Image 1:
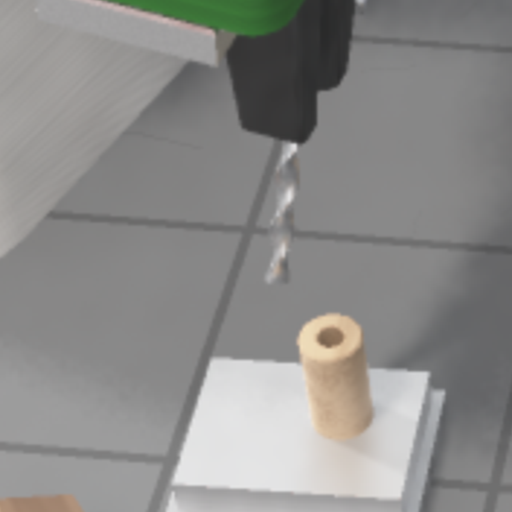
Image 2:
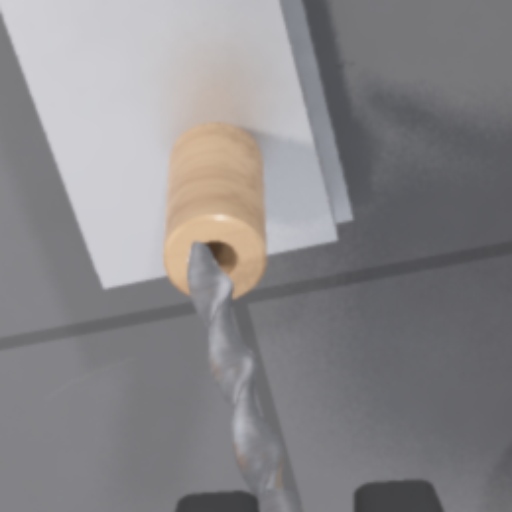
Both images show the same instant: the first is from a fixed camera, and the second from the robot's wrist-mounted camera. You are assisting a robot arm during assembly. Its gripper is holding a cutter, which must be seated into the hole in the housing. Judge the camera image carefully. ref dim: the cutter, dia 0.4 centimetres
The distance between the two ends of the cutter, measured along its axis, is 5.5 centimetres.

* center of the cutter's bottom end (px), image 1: (276, 280)
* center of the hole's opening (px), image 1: (330, 336)
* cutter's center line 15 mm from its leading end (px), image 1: (283, 205)
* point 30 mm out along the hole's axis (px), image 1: (310, 203)
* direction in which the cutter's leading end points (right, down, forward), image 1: [-0.18, 0.81, 0.56]
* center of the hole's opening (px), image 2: (215, 261)
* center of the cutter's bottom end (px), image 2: (202, 256)
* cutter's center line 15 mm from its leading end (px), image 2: (235, 368)
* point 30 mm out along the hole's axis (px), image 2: (213, 455)
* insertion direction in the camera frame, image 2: [-0.05, -0.60, 0.80]
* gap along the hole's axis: 11.2 mm
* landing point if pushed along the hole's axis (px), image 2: (204, 193)
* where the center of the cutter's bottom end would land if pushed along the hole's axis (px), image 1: (284, 329)
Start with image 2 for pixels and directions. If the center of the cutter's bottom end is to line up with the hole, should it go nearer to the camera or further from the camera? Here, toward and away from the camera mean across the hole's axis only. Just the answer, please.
further
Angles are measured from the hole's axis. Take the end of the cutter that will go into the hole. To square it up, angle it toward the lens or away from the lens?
Away from the lens
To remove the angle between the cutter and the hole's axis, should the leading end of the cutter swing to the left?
no
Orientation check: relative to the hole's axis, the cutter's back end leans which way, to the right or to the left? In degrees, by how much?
11 deg right
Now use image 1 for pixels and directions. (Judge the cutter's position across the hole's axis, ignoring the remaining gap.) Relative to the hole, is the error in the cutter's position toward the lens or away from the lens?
Away from the lens
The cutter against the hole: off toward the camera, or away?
away
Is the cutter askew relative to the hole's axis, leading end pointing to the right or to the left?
left
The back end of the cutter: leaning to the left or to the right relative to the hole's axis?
right
